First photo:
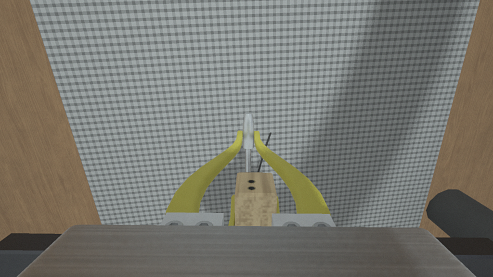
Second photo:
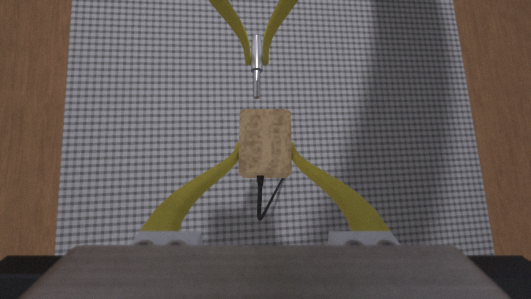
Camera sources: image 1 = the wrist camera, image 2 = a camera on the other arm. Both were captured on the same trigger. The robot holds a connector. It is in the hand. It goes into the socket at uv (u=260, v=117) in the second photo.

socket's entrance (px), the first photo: (251, 181)
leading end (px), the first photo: (248, 171)
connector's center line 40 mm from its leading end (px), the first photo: (248, 114)
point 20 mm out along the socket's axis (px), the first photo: (251, 155)
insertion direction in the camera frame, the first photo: [0.00, 0.95, 0.32]
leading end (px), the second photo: (256, 98)
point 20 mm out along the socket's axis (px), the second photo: (260, 87)
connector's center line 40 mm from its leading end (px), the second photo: (257, 38)
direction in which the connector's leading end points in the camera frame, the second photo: [0.00, 0.98, -0.19]
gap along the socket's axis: 10 mm
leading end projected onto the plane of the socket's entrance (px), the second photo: (256, 114)
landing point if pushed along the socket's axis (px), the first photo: (248, 185)

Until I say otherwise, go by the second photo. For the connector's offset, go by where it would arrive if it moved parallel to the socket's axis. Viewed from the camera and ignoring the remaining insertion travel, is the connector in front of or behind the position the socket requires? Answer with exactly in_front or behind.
in_front

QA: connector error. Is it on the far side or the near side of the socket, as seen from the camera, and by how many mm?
Near side, 5 mm
